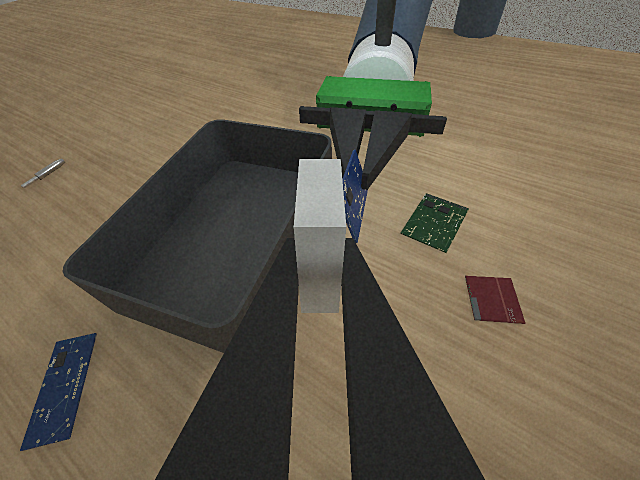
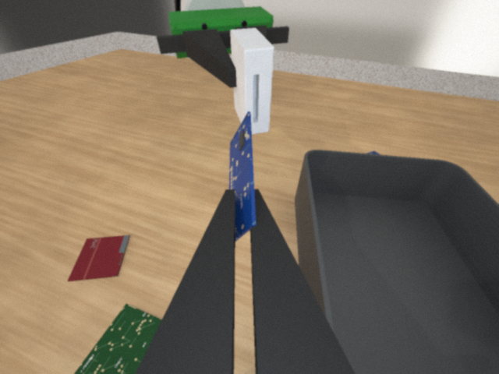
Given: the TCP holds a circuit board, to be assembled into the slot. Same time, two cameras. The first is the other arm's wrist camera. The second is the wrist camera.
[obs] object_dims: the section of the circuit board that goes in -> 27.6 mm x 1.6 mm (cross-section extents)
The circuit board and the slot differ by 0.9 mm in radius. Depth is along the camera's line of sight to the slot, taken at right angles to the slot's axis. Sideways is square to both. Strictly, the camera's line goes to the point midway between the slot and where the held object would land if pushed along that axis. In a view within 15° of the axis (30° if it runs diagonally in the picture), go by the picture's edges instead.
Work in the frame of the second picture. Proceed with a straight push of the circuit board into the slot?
No. Swing the circuit board's back end 15.5° right and 5.9° towards the camera, pivoting on its tip. Roll it 24.0° counterclockwise, as seen from its back end. Move the circuit board 16 mm right and 7 mm towards the camera. Then push it straight in.
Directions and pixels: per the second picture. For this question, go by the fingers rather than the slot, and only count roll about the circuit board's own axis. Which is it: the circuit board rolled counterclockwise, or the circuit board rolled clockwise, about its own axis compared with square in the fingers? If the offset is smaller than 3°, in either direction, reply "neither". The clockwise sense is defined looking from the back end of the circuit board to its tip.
Clockwise
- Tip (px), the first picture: [347, 221]
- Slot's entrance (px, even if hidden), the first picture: [323, 211]
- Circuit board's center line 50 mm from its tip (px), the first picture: [358, 179]
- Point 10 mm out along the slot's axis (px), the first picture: [323, 196]
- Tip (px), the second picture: [239, 128]
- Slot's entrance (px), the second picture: [255, 100]
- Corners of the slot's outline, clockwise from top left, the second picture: [253, 74], [259, 74], [258, 122], [253, 123]
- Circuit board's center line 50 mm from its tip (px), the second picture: [240, 202]
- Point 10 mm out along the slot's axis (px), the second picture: [260, 108]
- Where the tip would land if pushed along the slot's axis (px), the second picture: [237, 122]
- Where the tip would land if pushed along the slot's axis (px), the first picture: [347, 231]
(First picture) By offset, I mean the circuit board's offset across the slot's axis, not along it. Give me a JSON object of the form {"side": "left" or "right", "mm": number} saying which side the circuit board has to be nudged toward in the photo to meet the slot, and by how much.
{"side": "left", "mm": 11}
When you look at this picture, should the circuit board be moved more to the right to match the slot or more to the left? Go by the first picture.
left
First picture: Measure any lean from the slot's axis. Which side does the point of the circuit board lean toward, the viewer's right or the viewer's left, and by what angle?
The viewer's left, 11.3°
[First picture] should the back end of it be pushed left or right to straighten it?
left
